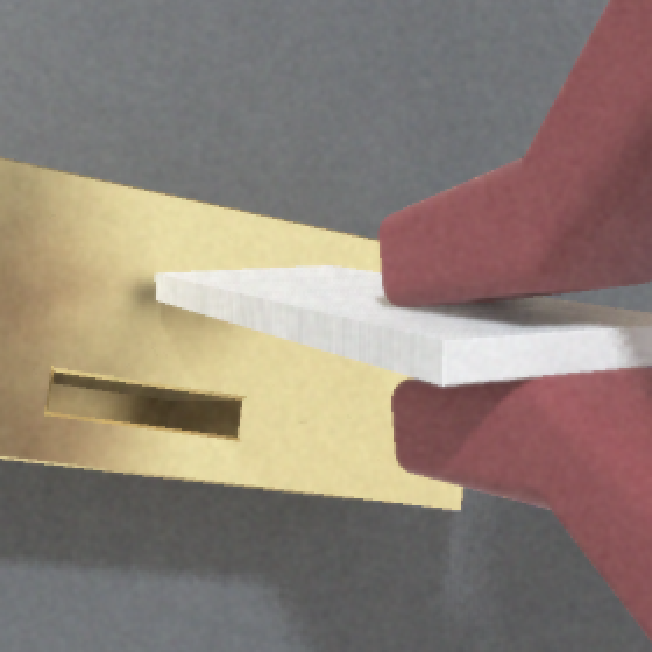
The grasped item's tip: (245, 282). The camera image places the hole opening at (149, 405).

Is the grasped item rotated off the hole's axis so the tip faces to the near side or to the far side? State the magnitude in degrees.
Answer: far side, 3 degrees
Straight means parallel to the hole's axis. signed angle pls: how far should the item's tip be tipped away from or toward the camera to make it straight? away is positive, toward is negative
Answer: -3°
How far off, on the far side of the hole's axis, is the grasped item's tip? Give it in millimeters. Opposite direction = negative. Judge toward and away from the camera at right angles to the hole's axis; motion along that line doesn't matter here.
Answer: 15.1
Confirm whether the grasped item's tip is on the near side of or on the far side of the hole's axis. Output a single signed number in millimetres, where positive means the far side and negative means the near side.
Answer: 15.1
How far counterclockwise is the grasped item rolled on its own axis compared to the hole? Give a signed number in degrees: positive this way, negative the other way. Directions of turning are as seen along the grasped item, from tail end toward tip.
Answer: 13
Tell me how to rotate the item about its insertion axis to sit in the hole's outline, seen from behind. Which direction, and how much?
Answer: Clockwise, 13 degrees
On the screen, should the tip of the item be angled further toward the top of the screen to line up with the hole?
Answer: No
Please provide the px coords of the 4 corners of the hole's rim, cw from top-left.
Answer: (54, 371), (244, 399), (239, 437), (48, 412)
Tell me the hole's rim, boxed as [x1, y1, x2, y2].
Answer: [48, 371, 244, 437]
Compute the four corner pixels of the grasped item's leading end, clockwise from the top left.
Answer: (154, 273), (329, 265), (330, 290), (155, 300)
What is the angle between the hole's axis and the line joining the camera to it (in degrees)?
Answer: 19 degrees
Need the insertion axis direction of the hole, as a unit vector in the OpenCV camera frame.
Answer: [-0.42, 0.04, 0.91]
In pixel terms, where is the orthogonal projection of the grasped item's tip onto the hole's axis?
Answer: (163, 405)
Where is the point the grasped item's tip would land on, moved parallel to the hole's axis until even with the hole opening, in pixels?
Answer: (230, 285)
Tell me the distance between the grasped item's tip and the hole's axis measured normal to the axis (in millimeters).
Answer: 22.3 mm
